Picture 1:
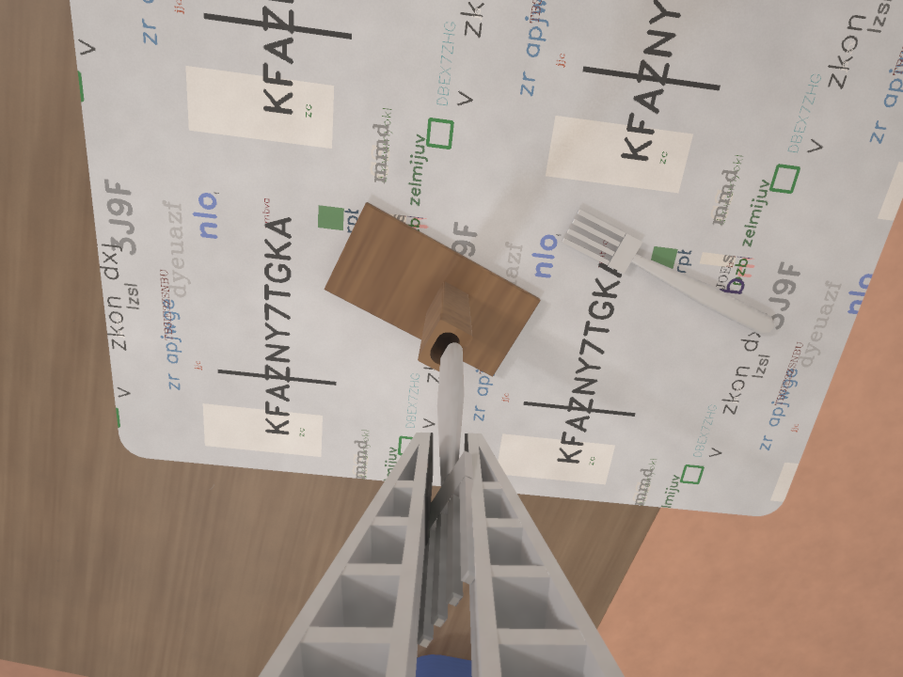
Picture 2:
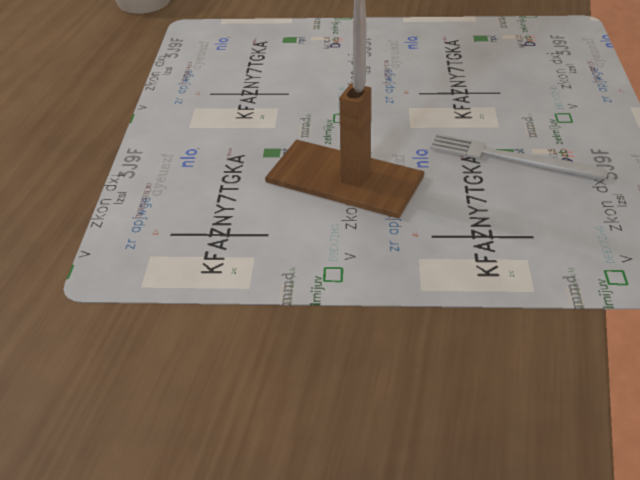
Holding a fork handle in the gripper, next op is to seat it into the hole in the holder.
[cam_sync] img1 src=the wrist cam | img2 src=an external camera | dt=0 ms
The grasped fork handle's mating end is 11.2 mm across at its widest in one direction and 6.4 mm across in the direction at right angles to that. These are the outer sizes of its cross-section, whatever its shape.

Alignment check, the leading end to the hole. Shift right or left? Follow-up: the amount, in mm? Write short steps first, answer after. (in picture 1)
Leading end at [451, 351], hole at [445, 348]
Gap along the axis ≈ 2.2 mm
Pushed straight in, it lands at [451, 349]
Its miss has a component of 6.5 px right
Scale that way ≈ 2.46 px/mm
Offset = 6.5 / 2.46 = 2.6 mm
Final answer: left, 2.6 mm
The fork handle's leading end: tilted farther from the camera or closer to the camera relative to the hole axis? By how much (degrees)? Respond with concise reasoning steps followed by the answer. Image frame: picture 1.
If it were straight, the fork handle would be seen about 20° from end-on
It's seen about 20° from end-on
Its tail end leans 20 - 20 = 0°
Final answer: 0°
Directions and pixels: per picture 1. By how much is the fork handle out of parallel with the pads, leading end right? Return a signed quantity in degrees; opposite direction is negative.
0
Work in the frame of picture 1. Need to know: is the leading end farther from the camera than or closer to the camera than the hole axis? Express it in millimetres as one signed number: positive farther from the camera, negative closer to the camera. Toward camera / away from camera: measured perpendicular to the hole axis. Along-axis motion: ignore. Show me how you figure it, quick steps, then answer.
Picture 1: leading end at [451, 351], hole at [445, 348]
Picture 2: leading end at [359, 89], hole at [355, 92]
Let g be the gap along the axis, d the offset away from picture 1's camera, and s the offset to the right in picture 1
s ≈ 2.6 mm
In picture 1 it looks 1.1 mm out along the axis: 0.34 g + 0.94 d - 0.02 s = 1.1
In picture 2 it looks 1.7 mm out along the axis: 0.85 g - 0.53 d + 0.03 s = 1.7
Solving: g = 2.2 mm, d = 0.4 mm
Final answer: 0.4
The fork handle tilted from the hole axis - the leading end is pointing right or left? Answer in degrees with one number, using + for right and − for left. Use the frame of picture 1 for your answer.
0
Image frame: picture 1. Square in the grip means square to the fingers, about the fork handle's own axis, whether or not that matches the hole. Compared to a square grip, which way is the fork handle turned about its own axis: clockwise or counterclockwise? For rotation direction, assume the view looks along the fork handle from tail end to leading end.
clockwise
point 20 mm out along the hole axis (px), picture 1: [444, 367]
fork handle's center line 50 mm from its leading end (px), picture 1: [450, 407]
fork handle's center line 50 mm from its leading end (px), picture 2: [359, 18]
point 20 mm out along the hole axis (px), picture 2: [355, 65]
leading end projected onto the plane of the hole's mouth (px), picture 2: [359, 92]
